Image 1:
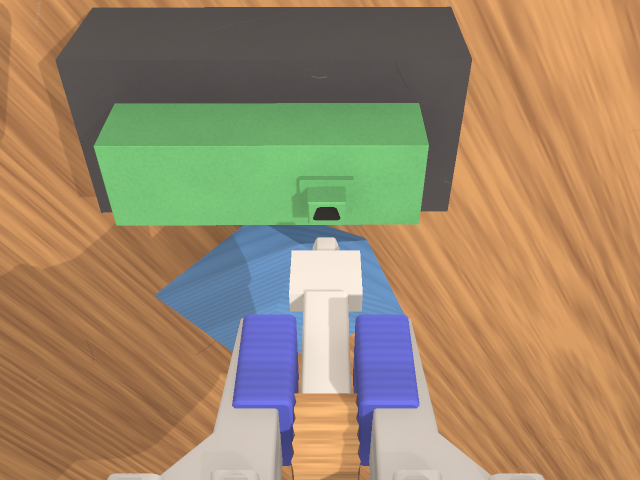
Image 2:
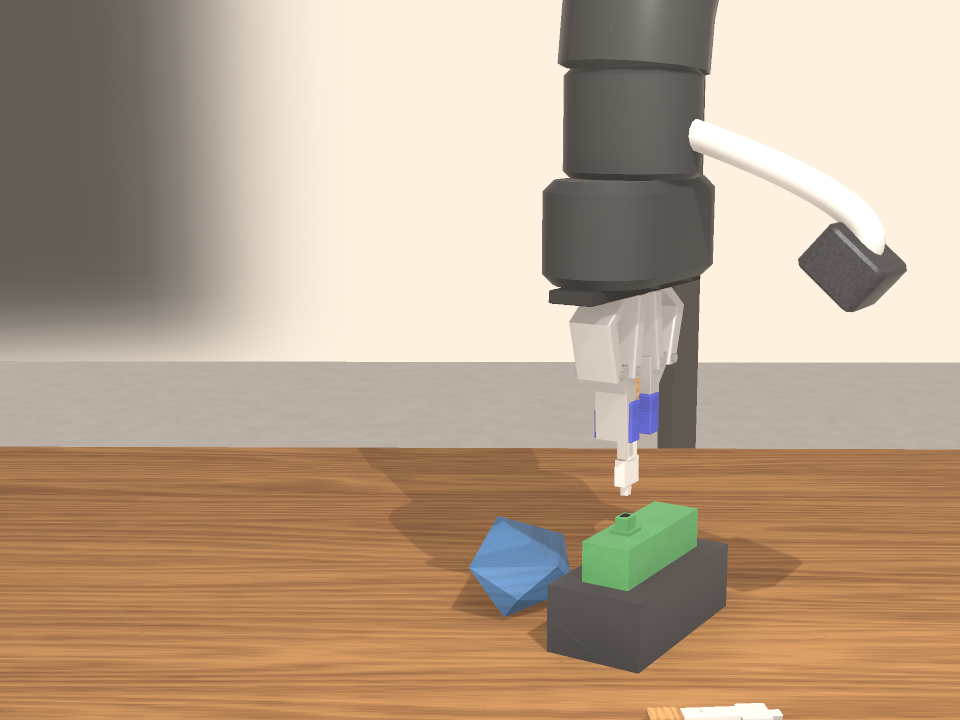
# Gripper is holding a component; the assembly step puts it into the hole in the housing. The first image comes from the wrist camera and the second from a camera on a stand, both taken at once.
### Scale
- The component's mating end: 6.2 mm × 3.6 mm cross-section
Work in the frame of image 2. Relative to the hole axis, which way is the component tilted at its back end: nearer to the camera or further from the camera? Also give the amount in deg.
Further, 0.3 degrees

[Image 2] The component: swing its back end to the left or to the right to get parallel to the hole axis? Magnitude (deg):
Left, 0.1 degrees

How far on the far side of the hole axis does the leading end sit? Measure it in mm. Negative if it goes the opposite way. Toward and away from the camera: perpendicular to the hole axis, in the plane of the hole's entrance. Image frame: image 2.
0.2

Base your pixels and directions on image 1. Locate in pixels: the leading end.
(325, 242)

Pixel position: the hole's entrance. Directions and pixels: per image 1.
(326, 213)

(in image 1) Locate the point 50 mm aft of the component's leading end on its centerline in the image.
(325, 441)

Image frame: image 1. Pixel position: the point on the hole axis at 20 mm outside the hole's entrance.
(327, 272)

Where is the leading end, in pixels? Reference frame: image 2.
(626, 494)

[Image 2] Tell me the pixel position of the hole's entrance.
(625, 515)

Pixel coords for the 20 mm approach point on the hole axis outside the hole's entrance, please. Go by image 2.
(626, 475)

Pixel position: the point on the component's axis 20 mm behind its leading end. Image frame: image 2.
(626, 454)

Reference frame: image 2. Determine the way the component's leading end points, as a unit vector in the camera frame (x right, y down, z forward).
[0.00, 0.98, 0.18]

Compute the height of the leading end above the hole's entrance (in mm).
10.5 mm

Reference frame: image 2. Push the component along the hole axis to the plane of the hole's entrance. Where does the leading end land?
(625, 515)

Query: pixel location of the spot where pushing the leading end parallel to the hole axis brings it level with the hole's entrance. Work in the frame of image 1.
(325, 213)
